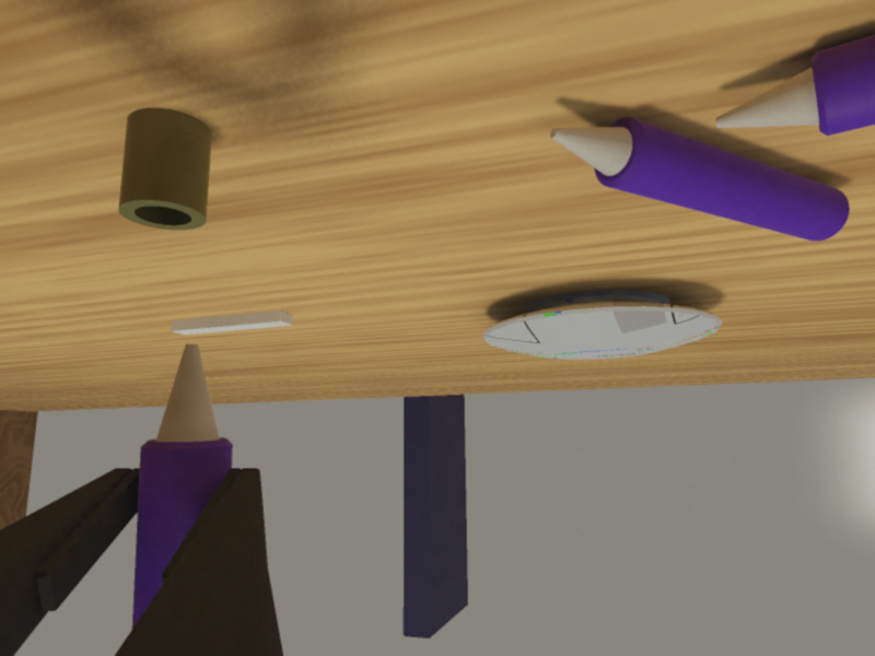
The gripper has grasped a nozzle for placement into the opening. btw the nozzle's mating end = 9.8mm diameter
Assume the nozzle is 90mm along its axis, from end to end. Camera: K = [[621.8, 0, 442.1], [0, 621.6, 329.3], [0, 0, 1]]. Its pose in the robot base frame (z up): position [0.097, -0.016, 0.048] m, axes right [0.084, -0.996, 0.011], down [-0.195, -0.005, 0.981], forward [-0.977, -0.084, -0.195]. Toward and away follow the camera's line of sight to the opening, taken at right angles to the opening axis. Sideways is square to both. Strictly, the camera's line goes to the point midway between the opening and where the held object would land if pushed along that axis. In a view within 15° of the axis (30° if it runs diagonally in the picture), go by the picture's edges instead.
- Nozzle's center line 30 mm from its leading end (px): [184, 525]

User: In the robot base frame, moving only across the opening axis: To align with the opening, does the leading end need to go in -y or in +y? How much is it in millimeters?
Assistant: +y, 12.7 mm

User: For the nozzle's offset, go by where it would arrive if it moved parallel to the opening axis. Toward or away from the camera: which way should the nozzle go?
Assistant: Away from the camera

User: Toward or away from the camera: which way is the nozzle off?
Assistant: Toward the camera
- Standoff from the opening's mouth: 29.5 mm
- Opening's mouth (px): [163, 216]
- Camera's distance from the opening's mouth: 14.1 cm

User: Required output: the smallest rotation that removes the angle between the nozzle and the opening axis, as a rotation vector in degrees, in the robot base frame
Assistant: [0, 6, 0]
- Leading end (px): [191, 344]

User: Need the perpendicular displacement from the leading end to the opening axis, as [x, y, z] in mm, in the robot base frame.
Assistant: [-17.0, 12.7, 0.0]

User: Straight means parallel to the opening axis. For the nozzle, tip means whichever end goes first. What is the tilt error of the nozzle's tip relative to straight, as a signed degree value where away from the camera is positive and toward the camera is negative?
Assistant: -5.4°
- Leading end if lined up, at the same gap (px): [151, 358]
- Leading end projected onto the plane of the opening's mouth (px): [203, 182]
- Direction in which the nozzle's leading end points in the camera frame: [0.00, -1.00, 0.10]
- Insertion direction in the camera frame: [-0.01, -0.98, 0.19]

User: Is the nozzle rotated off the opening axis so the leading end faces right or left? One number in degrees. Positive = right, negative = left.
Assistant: -1.7

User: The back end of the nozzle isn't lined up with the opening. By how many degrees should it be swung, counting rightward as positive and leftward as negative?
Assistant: -1.7°

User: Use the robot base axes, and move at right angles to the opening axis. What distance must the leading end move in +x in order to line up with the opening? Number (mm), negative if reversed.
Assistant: -17.0
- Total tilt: 5.7 deg
